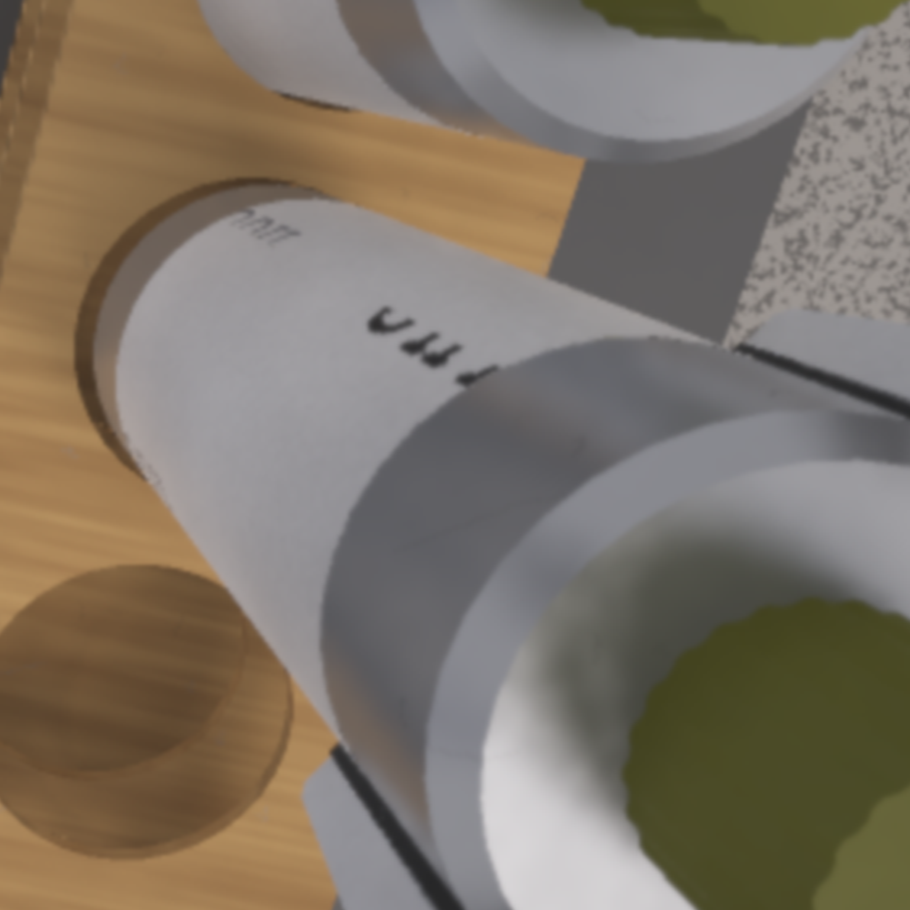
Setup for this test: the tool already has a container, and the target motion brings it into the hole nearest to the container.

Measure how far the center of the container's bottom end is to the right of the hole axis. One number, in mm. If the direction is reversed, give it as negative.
0.3

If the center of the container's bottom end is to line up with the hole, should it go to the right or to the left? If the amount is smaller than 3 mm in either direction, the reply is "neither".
neither

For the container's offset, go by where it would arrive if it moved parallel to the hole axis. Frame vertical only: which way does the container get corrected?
Toward the bottom

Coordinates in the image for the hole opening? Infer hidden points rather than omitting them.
(243,345)

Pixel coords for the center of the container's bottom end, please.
(253,344)

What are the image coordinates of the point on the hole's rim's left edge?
(73,345)

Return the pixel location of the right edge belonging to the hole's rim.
(412,345)

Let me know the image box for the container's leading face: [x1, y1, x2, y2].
[108, 200, 399, 482]

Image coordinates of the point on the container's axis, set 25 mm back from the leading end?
(351,418)

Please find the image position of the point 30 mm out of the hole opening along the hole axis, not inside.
(359,437)

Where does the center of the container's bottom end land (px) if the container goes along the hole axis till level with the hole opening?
(246,338)

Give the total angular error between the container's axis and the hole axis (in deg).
0
